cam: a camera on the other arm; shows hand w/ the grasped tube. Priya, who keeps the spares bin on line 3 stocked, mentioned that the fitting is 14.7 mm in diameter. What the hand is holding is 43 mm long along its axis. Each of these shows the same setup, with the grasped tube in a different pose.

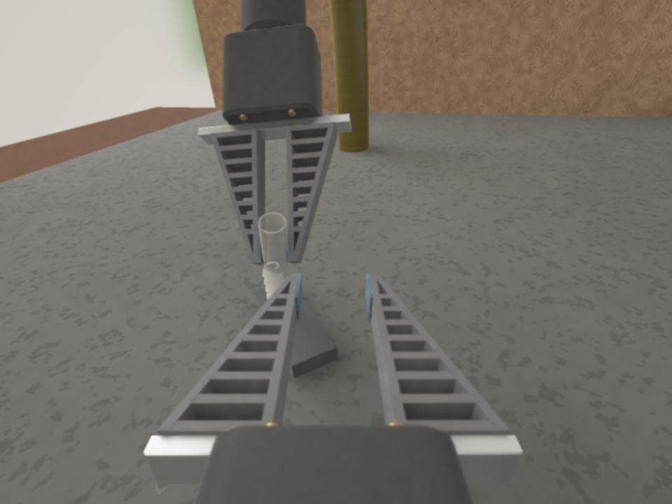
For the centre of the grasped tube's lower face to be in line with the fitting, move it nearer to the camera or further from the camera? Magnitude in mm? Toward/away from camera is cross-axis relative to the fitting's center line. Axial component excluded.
2.7 mm further
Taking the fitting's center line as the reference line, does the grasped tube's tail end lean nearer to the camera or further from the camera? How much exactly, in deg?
22 degrees nearer
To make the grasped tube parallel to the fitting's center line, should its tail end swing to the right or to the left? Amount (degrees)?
2 degrees left
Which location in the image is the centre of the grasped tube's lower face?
(276, 263)

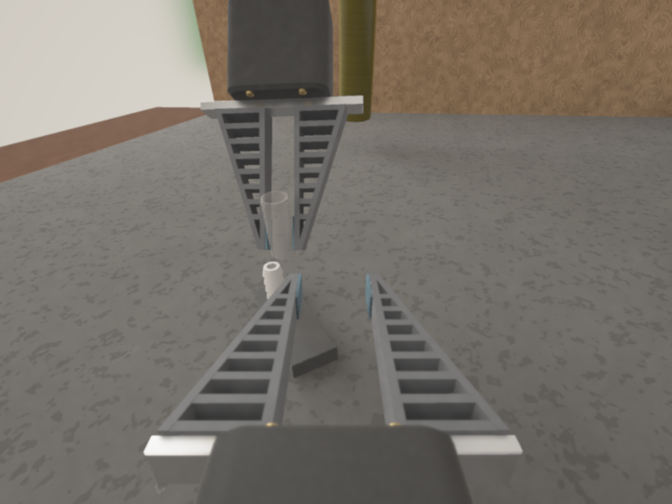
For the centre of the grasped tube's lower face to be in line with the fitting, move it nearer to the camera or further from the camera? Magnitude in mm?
2.5 mm further
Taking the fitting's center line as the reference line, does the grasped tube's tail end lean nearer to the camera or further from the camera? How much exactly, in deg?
5 degrees nearer
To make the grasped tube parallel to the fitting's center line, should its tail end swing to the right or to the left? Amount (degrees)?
1 degree right
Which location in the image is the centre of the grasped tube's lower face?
(283, 252)

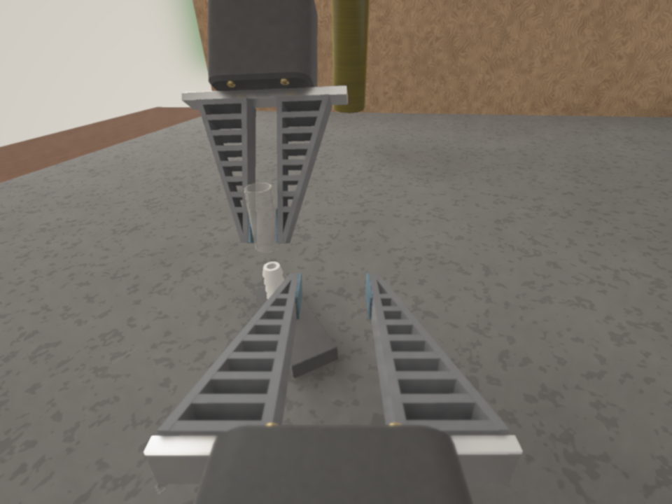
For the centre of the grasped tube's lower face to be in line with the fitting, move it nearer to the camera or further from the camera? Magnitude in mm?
0.0 mm
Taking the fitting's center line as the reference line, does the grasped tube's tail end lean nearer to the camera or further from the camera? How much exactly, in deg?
0 degrees
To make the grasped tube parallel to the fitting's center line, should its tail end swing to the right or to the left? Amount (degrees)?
0 degrees
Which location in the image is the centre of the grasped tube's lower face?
(268, 246)

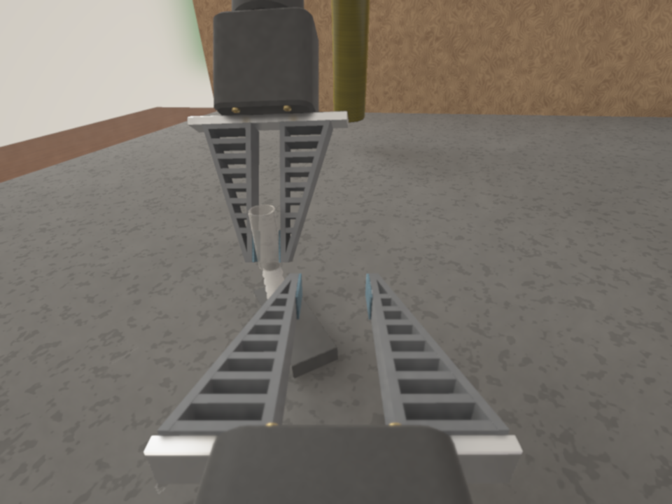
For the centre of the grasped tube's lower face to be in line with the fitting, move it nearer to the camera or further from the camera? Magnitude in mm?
0.1 mm nearer
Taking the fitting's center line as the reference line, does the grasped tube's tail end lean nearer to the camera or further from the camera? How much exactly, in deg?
0 degrees
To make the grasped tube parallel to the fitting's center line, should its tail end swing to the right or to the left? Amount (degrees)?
0 degrees
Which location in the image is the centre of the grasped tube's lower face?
(271, 264)

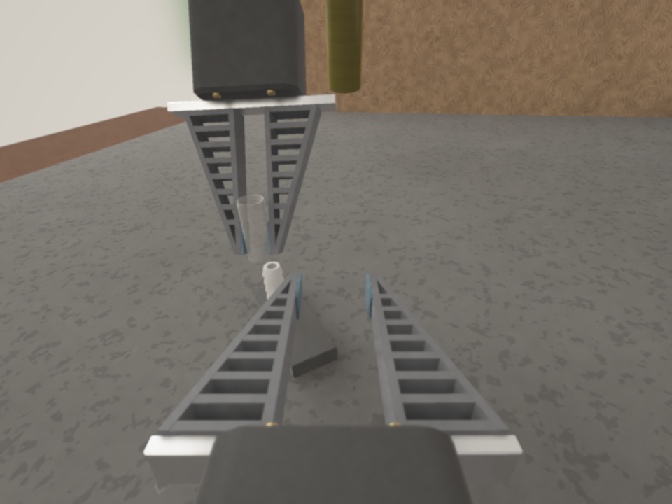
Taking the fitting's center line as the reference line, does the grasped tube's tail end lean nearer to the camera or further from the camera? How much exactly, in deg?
0 degrees
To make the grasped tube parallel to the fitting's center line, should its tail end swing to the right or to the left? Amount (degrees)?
0 degrees
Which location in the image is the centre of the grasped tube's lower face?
(261, 256)

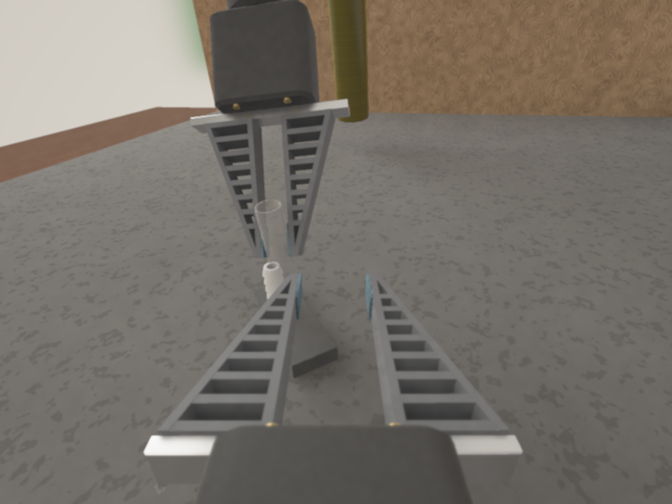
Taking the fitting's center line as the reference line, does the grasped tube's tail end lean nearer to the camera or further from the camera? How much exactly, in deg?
4 degrees nearer
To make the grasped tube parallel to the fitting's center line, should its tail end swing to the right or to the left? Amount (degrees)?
4 degrees right
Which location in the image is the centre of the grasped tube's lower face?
(280, 259)

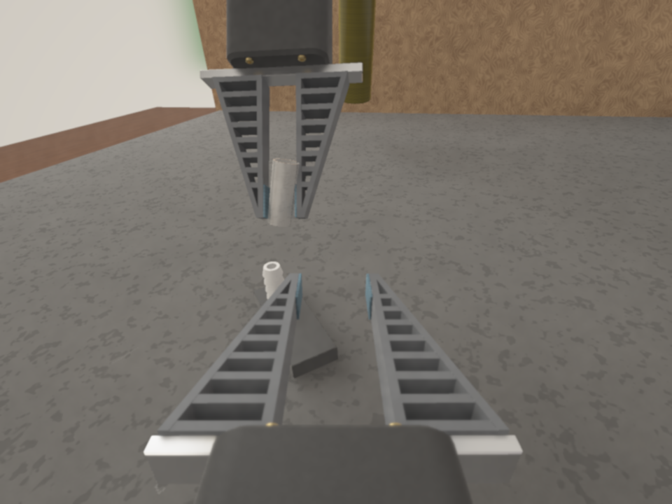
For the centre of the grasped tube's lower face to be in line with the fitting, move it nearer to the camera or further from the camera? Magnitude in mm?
10.4 mm nearer
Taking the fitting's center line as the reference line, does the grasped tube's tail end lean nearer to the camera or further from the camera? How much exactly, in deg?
7 degrees further
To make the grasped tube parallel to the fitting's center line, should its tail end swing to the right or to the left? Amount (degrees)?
13 degrees left
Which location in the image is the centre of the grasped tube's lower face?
(280, 222)
